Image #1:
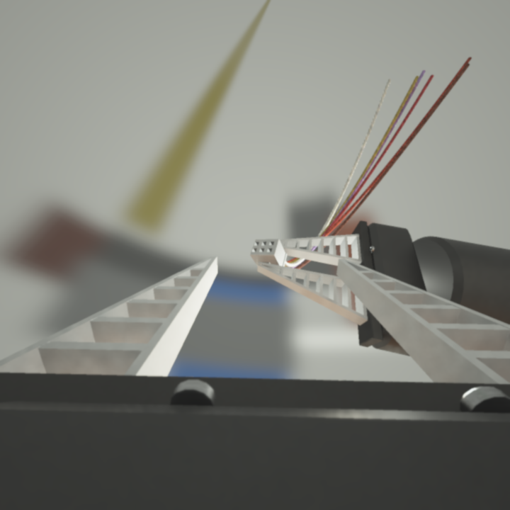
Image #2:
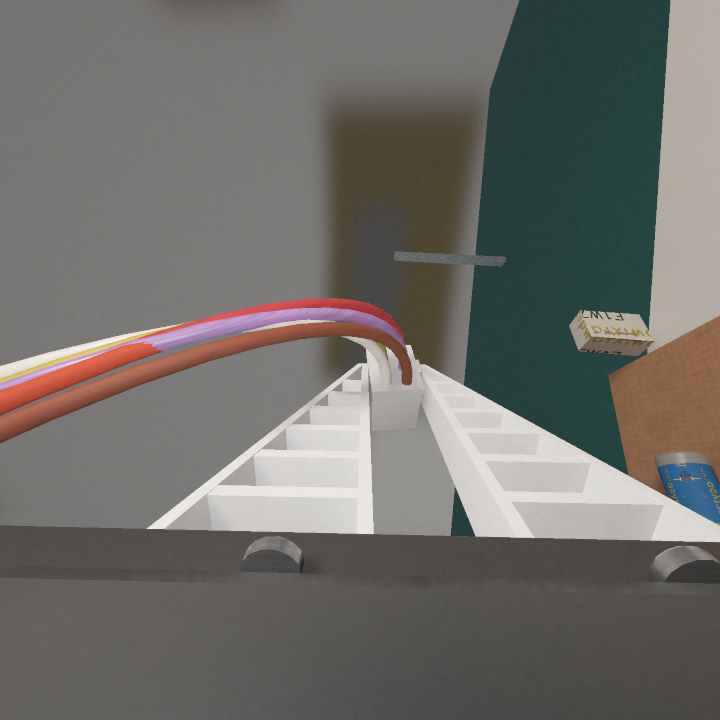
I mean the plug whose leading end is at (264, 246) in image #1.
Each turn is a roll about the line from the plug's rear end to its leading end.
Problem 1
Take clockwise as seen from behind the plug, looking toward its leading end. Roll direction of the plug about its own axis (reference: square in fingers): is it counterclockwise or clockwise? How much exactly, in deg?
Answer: 5° counterclockwise

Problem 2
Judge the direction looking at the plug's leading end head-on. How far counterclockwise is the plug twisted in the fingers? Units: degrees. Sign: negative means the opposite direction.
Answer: -5
